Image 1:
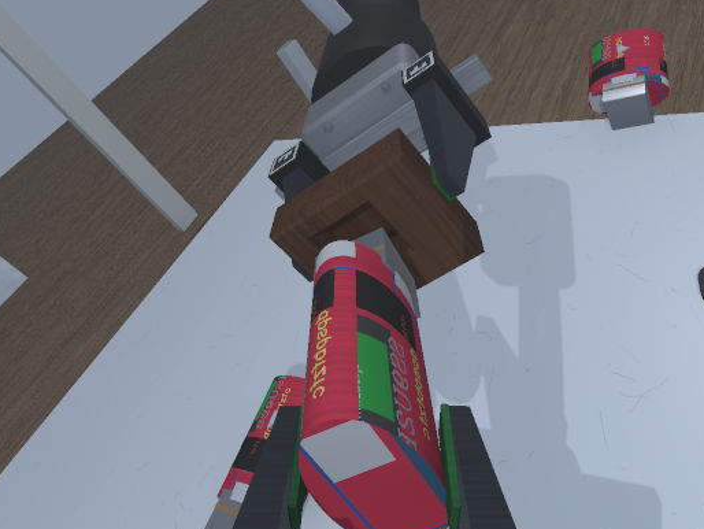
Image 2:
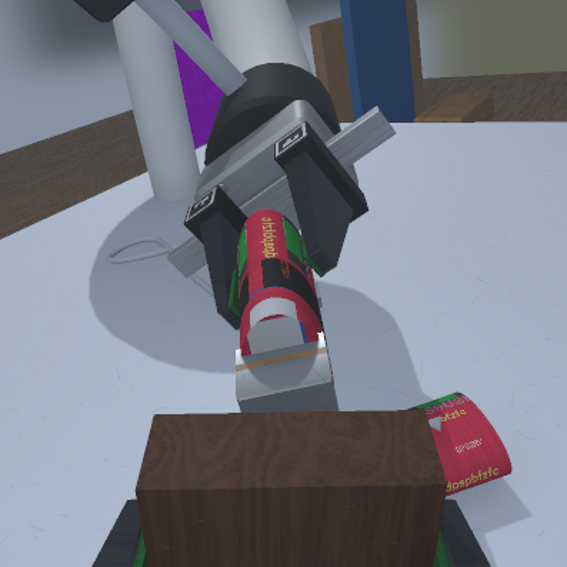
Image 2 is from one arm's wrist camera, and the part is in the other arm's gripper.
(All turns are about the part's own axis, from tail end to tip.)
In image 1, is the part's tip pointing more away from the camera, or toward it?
away

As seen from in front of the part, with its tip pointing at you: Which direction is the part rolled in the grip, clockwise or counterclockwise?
clockwise

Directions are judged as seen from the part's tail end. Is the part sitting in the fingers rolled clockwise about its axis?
no

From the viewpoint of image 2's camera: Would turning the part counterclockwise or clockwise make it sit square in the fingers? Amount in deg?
27° counterclockwise
